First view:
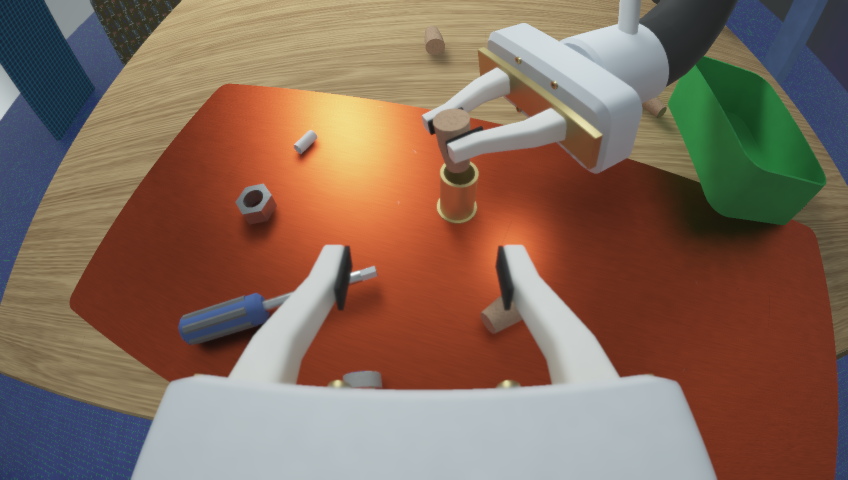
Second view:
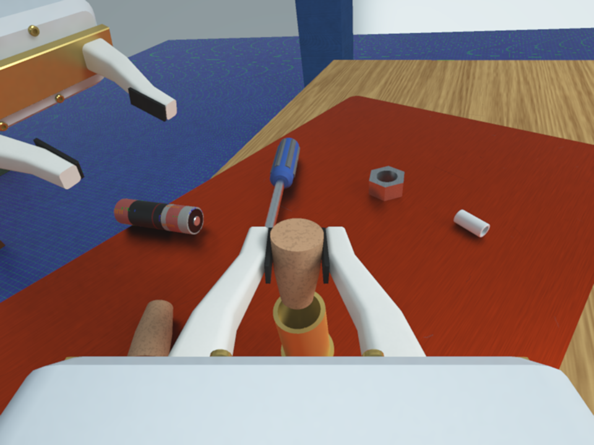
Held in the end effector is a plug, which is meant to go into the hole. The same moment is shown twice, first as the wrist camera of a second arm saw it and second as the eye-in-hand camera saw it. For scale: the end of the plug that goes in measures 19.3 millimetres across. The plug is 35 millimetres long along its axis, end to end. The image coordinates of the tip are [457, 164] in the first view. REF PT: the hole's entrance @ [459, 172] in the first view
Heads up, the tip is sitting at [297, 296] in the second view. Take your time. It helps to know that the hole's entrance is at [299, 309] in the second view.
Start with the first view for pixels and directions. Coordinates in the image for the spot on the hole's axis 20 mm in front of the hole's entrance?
[460, 150]
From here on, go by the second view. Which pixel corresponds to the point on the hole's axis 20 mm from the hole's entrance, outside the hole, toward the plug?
[293, 282]
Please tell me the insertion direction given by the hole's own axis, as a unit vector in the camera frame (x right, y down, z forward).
[0.12, 0.74, 0.66]
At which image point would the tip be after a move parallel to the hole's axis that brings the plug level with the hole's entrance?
[299, 306]
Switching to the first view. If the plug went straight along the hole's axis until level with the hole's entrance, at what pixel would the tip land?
[457, 173]
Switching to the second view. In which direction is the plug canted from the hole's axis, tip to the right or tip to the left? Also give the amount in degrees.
8 degrees left
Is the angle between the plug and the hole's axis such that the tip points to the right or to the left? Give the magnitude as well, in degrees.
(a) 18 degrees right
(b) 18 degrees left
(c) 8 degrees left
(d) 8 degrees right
c
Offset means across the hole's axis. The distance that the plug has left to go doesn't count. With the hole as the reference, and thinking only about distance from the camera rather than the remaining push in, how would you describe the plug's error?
Further from the camera than the target
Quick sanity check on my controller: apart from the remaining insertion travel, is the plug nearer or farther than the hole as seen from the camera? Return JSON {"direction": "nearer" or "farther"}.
{"direction": "farther"}
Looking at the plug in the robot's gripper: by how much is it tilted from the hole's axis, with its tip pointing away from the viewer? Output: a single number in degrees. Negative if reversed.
-4
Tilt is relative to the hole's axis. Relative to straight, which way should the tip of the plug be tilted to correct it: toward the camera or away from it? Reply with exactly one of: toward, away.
away
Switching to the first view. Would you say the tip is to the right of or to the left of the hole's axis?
Left
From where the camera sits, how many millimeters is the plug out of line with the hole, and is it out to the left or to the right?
1.3 mm, to the left
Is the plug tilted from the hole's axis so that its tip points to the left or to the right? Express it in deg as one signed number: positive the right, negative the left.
8
